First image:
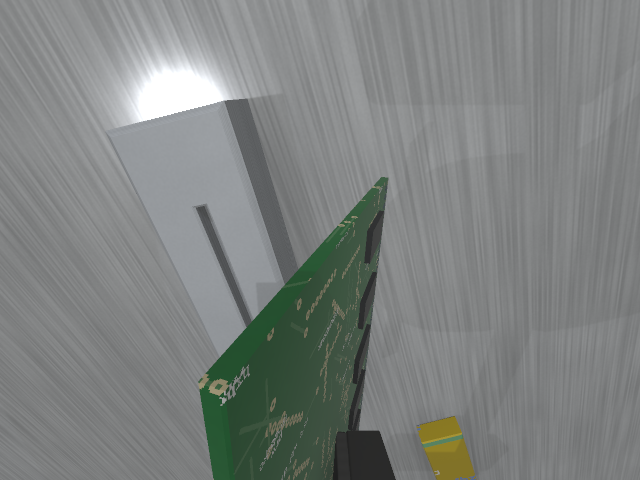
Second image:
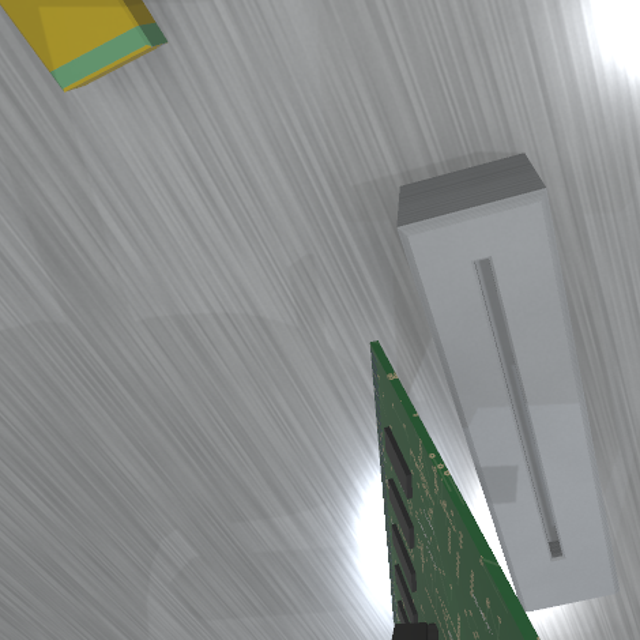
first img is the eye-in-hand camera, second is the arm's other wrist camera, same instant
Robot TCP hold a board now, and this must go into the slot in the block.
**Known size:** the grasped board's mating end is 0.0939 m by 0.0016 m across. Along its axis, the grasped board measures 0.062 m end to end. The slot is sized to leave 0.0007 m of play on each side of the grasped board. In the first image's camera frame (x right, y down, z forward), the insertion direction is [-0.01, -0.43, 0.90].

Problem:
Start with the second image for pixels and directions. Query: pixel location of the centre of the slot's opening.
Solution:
[526, 434]

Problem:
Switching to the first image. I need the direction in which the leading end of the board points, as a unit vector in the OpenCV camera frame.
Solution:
[0.33, -0.35, 0.88]

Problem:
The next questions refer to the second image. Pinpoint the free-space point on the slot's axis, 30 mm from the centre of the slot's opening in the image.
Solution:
[550, 536]

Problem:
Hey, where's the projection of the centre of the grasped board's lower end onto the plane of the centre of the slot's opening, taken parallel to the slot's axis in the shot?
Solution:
[388, 472]

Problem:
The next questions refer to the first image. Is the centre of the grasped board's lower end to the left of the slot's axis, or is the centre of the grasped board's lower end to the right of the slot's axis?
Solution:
Right

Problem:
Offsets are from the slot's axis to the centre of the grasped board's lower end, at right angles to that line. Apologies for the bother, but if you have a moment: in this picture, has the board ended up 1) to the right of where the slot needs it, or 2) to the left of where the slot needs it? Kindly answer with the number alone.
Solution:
1

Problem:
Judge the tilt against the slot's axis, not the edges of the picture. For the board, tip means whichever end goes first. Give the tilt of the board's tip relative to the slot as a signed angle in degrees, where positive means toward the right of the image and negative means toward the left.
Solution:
+20°

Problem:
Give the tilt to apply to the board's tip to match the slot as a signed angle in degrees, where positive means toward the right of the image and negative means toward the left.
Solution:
-20°

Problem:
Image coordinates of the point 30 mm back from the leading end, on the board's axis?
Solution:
[336, 439]

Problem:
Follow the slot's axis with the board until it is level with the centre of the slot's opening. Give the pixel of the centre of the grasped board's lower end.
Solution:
[361, 317]

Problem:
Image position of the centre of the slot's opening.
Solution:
[256, 341]

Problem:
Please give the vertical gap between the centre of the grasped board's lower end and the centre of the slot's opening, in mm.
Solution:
11 mm

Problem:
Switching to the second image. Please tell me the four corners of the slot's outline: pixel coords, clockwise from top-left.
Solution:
[475, 267], [490, 264], [562, 555], [552, 557]

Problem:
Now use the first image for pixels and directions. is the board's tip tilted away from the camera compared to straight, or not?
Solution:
yes

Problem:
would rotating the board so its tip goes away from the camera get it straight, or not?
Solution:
no

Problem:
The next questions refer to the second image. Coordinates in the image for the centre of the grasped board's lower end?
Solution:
[386, 505]

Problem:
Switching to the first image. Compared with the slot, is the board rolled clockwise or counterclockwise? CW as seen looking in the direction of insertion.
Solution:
Clockwise

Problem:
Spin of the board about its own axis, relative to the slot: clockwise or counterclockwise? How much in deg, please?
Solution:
Clockwise, 14°

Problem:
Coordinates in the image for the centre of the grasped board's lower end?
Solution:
[366, 342]

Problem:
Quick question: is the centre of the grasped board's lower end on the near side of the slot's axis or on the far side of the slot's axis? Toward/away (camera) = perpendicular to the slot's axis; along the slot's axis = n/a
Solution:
Near side

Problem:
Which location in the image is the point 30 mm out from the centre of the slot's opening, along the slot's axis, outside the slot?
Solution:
[233, 432]

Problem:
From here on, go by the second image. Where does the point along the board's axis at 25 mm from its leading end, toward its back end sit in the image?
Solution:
[424, 600]

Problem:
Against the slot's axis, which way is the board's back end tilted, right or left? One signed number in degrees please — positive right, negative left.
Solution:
19

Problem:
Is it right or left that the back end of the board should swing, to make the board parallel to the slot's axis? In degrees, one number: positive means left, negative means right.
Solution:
19
